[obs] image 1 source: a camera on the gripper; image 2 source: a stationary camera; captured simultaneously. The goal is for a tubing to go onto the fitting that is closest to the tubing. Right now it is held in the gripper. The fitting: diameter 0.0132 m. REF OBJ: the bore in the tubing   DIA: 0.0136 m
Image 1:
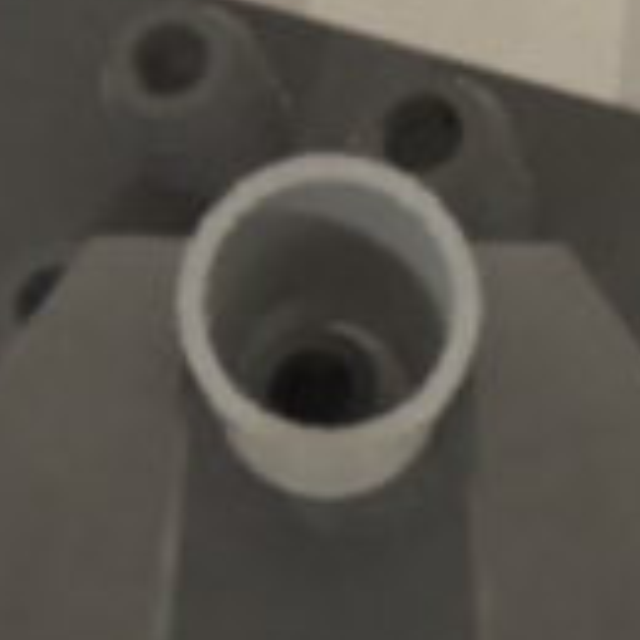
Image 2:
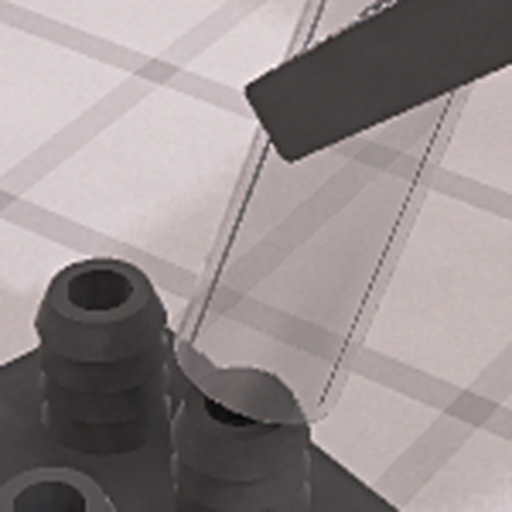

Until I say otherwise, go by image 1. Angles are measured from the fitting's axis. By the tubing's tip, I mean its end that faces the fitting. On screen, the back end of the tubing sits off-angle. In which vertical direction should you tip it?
Up
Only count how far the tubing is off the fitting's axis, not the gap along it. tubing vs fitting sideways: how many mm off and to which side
2.0 mm, right
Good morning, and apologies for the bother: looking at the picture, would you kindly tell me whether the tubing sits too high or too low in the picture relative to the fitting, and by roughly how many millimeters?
Too low, by 0.8 mm
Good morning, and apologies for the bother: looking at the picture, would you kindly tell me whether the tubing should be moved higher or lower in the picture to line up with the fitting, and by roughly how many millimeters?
Higher, by 0.8 mm
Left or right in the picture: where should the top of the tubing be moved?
Left
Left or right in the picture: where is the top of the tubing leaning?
Right
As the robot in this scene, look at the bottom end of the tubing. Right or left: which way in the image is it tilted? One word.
left
